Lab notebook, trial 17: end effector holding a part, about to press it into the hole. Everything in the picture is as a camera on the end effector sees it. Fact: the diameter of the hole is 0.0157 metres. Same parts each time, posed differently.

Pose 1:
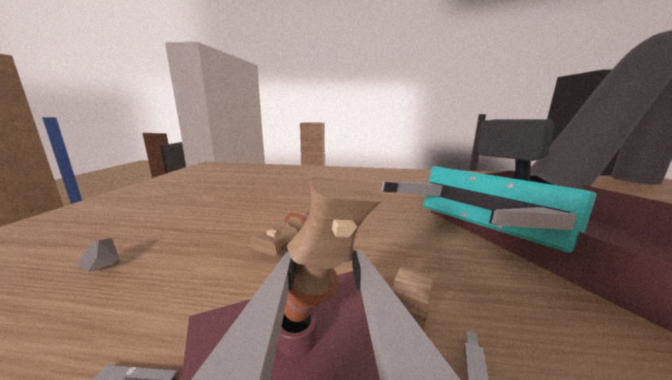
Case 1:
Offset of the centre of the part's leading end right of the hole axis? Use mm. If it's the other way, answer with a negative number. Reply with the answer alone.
+0.4
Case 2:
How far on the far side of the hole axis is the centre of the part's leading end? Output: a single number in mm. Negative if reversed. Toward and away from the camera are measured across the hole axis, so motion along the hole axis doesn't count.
+1.7
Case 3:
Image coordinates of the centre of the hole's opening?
(296, 320)
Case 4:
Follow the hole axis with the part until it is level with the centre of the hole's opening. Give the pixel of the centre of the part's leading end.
(296, 317)
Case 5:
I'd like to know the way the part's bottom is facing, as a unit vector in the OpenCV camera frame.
[-0.34, 0.83, 0.44]

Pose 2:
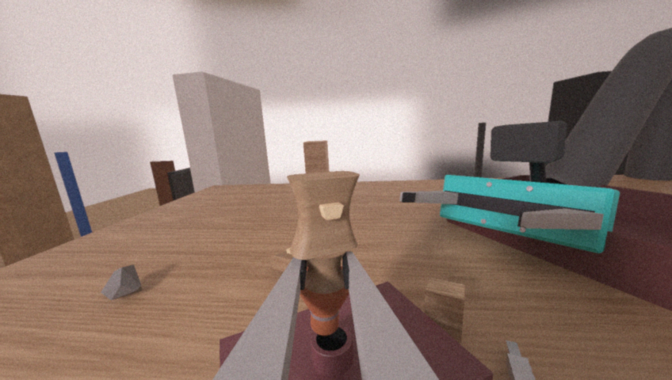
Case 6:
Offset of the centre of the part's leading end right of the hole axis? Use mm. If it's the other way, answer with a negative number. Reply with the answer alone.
-2.8
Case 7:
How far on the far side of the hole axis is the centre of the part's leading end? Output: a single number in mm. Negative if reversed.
-0.6
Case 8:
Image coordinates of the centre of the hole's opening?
(331, 337)
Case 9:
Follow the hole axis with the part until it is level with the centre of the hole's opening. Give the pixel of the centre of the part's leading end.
(326, 339)
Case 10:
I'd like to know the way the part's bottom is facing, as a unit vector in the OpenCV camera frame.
[-0.01, 0.97, 0.25]

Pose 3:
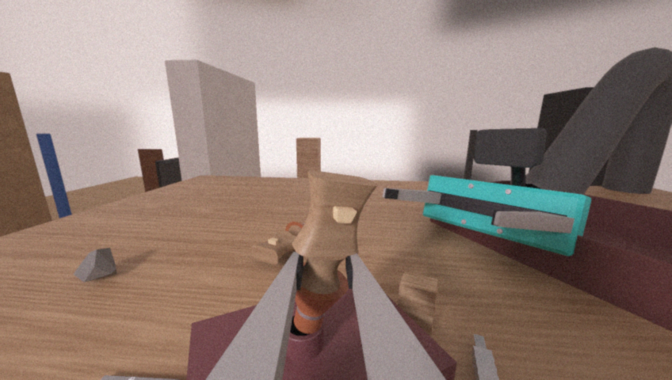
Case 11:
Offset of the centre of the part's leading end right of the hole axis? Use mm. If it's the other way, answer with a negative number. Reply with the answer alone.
+2.3
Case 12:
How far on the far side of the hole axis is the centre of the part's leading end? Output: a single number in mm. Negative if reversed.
-3.9
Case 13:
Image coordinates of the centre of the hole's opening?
(302, 323)
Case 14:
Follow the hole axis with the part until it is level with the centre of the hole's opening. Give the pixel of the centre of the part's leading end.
(307, 329)
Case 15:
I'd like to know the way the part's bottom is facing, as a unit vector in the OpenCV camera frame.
[-0.23, 0.94, 0.25]

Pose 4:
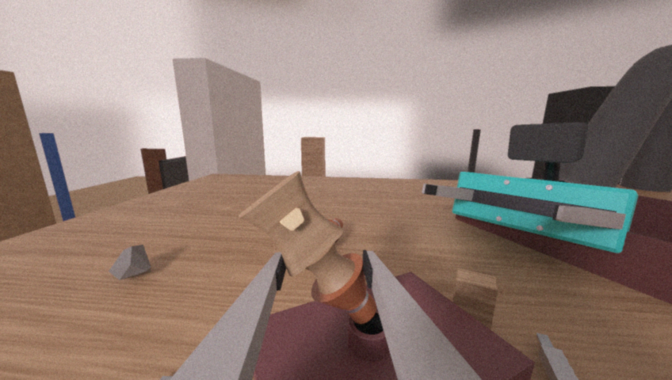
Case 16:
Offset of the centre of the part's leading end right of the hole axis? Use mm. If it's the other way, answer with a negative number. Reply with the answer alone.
-2.5
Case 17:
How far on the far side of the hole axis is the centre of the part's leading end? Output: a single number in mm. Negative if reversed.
+2.3
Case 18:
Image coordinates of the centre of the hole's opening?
(369, 322)
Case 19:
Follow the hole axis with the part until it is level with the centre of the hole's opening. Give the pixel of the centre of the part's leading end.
(364, 318)
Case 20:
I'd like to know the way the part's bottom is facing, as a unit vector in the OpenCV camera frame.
[0.56, 0.79, 0.26]

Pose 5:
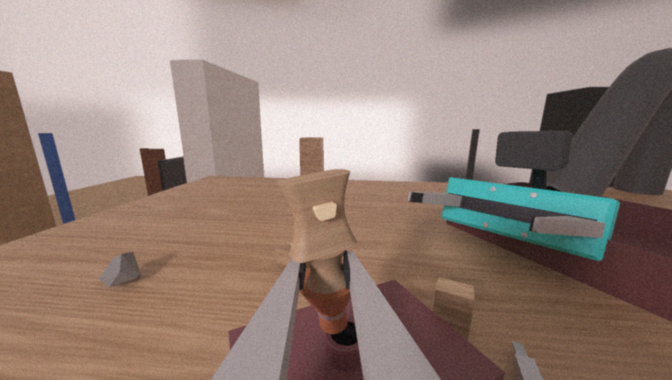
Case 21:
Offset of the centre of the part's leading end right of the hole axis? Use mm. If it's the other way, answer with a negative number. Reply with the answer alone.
-6.1
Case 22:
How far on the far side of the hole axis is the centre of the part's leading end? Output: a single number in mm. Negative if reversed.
-0.5
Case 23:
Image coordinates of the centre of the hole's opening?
(346, 332)
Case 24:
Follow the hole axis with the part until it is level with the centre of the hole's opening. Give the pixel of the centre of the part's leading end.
(333, 333)
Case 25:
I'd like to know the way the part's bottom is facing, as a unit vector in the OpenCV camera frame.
[0.11, 0.96, 0.27]

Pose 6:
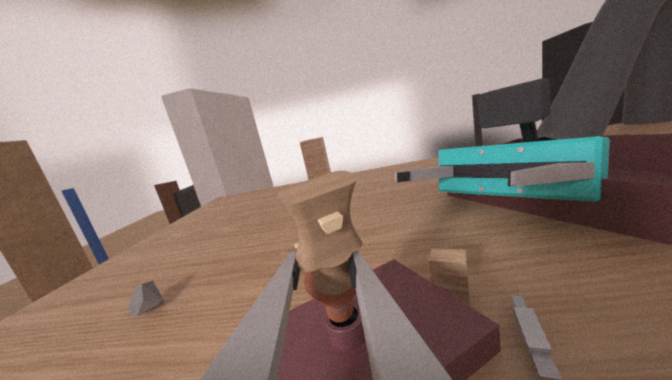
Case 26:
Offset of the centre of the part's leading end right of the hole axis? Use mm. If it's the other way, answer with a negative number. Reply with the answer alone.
-1.3
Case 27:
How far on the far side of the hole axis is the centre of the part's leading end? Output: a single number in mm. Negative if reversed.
-1.0
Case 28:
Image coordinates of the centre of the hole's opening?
(343, 315)
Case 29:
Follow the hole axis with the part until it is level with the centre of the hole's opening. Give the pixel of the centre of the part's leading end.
(341, 317)
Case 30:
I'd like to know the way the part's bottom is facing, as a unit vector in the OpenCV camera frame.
[0.12, 0.87, 0.48]
